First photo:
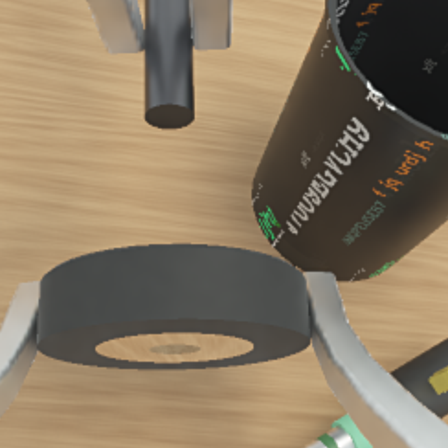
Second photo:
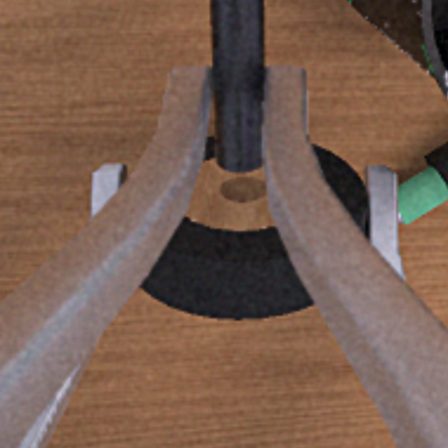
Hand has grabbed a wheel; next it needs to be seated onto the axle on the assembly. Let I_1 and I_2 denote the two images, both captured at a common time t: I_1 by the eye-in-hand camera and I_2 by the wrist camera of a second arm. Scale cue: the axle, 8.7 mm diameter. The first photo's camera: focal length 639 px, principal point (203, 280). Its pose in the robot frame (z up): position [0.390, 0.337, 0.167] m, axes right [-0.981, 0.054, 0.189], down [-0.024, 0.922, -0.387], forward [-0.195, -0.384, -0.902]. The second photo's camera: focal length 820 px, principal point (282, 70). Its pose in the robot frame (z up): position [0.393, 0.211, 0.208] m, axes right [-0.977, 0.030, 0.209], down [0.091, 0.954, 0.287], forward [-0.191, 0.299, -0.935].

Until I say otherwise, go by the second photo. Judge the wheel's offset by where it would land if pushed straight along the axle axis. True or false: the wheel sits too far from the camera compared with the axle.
True
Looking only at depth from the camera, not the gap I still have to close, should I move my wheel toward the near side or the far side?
Toward the near side.
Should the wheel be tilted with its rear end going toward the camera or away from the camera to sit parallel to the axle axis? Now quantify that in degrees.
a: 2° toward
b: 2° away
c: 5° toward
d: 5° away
b
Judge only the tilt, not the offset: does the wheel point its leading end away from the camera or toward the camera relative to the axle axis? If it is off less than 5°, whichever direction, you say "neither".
neither
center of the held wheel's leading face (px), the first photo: (174, 286)
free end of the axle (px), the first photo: (169, 117)
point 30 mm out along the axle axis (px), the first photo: (172, 286)
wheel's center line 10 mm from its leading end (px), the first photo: (174, 335)
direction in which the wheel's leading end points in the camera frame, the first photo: [-0.02, -0.96, 0.28]
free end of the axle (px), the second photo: (241, 159)
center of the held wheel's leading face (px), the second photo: (243, 189)
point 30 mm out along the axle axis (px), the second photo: (244, 295)
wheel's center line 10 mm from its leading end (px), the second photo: (244, 228)
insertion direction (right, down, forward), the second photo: [0.00, -0.90, -0.43]
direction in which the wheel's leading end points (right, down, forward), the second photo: [0.00, -0.92, -0.40]
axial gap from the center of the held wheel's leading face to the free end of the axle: 23.4 mm
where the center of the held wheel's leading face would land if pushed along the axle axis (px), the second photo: (241, 91)
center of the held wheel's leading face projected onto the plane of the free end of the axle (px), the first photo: (172, 179)
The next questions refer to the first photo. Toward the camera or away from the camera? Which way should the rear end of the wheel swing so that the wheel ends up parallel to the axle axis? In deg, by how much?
away, 2°
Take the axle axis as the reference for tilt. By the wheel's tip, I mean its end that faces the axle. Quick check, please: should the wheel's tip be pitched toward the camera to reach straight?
Yes
